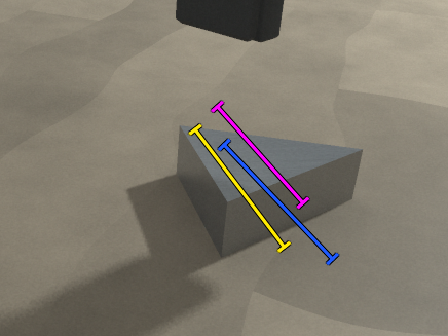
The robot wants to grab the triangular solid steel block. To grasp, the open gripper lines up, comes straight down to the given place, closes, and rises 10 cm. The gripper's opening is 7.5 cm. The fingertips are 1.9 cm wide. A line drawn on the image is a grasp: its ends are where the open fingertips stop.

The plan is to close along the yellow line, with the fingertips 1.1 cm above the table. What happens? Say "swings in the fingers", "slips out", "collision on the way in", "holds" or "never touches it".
holds
